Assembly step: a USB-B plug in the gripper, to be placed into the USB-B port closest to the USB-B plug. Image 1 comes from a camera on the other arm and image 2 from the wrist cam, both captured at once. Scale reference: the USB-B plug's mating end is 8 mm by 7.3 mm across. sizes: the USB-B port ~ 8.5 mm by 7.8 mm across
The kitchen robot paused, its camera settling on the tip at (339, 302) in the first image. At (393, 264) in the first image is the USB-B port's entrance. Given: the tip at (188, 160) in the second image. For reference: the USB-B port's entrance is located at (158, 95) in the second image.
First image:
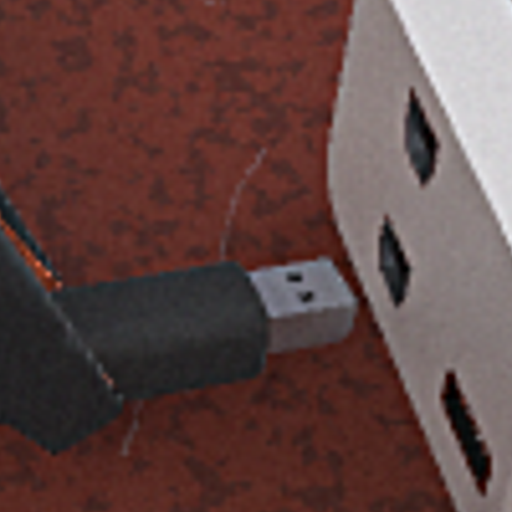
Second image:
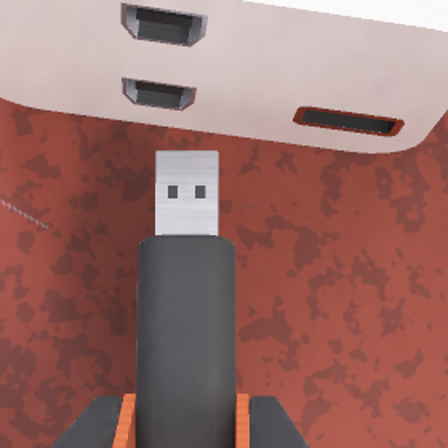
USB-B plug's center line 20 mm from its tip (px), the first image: (184, 329)
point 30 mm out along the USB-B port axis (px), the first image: (153, 298)
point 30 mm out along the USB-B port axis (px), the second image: (133, 317)
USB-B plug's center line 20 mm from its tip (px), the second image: (187, 307)
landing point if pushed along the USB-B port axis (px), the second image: (195, 99)
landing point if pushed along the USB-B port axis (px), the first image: (407, 292)
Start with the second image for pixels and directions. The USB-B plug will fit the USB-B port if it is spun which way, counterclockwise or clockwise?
clockwise
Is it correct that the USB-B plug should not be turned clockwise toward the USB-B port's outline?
No
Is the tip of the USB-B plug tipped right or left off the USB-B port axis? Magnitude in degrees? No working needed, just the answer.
6° left
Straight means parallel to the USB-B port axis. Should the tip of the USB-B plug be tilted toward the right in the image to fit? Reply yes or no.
yes
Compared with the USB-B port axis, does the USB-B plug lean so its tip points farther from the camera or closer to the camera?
farther
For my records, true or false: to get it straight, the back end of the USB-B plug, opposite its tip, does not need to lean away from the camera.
False
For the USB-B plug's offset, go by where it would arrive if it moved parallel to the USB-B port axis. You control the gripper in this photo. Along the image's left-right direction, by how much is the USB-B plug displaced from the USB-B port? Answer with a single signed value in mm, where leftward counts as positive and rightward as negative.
-4.9 mm
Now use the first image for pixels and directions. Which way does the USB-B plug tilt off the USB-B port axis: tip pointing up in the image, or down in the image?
up
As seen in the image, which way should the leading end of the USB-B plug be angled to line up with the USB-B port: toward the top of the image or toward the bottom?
bottom
